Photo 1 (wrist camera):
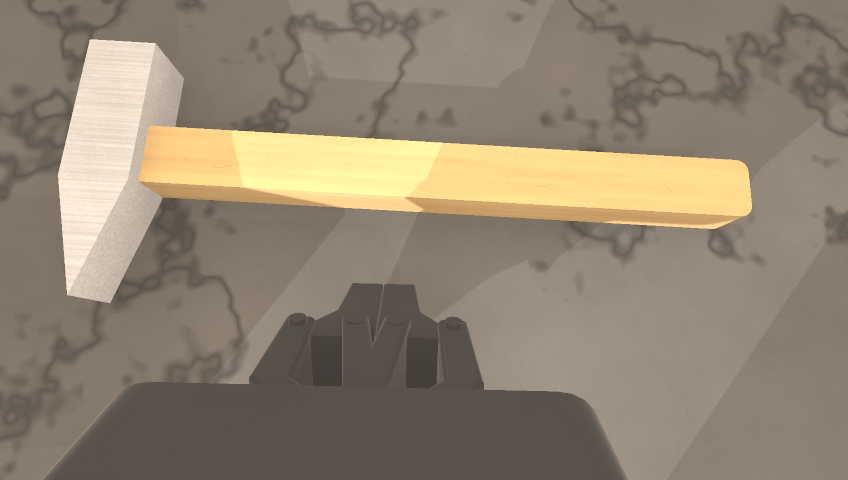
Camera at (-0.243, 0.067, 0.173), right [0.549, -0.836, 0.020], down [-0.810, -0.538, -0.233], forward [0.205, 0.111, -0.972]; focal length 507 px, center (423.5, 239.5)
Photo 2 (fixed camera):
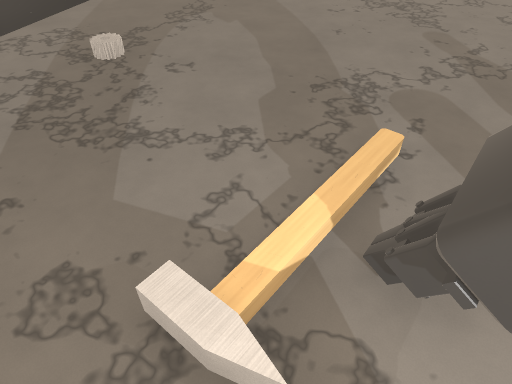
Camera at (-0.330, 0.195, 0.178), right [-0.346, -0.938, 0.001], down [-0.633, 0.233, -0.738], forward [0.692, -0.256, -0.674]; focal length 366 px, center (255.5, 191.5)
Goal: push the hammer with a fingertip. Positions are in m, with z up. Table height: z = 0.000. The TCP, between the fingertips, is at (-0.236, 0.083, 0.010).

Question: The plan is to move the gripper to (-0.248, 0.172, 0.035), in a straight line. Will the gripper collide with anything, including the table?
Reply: No.

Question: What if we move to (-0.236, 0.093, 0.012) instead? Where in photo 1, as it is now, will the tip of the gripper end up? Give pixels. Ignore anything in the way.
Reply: (355, 298)

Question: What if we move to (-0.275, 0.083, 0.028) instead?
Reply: (297, 429)

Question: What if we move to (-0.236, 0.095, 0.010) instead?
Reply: (353, 293)

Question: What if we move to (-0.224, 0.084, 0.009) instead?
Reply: (400, 283)
